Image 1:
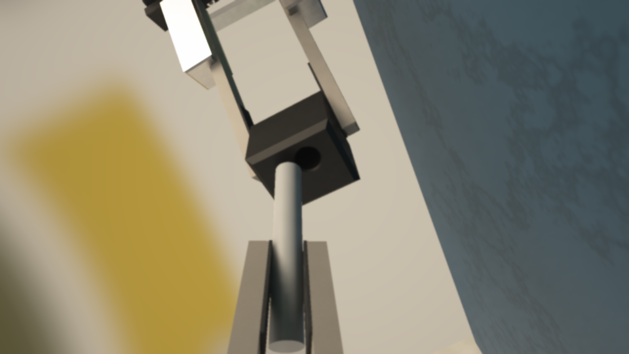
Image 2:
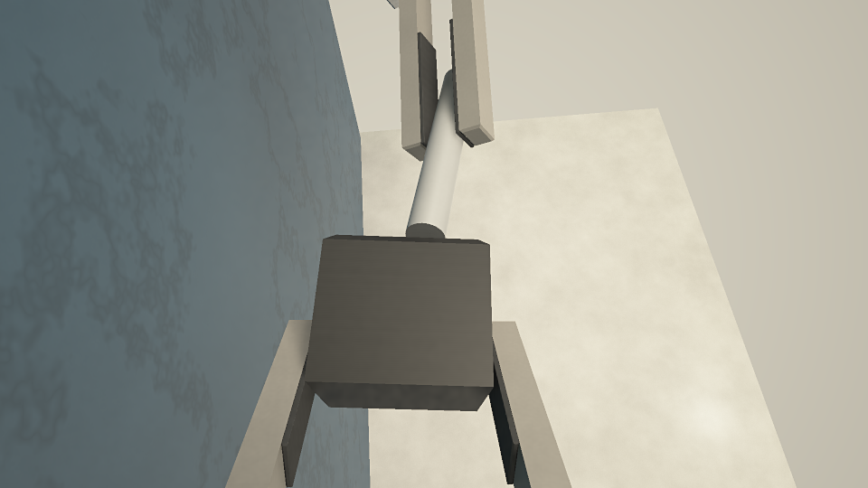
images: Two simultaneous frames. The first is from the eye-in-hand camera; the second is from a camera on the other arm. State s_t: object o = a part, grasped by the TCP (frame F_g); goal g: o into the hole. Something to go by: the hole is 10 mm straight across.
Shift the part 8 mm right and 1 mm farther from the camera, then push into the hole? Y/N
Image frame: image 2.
No. That move goes the wrong way. Tilt the part's back end 8 degrees left and 12 degrees closer to the camera, pivoting on its tip. Shift the part 8 mm left and 1 mm farther from the camera. Then guide it straight in.
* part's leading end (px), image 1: (288,171)
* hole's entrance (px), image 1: (307,159)
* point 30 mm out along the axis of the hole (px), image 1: (312,207)
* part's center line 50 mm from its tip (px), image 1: (287,300)
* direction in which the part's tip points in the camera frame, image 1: [-0.04, -0.73, 0.68]
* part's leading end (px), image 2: (425,236)
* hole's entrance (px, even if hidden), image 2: (390,252)
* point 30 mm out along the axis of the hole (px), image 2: (397,146)
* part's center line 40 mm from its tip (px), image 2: (448,127)
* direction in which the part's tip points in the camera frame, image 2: [-0.15, 0.77, -0.62]
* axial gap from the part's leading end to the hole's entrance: 4 mm
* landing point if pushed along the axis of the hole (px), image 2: (424,251)
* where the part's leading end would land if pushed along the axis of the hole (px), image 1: (288,165)
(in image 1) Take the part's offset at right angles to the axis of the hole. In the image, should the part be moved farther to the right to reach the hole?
Yes
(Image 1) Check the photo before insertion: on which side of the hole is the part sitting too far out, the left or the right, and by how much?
The left, 7 mm
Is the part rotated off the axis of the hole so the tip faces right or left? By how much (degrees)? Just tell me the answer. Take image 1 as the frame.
right, 2 degrees
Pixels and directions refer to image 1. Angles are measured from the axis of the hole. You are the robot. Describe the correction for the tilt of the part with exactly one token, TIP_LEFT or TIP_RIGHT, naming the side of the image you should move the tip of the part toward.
TIP_LEFT
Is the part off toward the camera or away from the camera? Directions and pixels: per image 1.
away from the camera
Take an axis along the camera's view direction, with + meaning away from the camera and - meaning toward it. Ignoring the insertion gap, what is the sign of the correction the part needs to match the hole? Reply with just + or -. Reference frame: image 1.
-
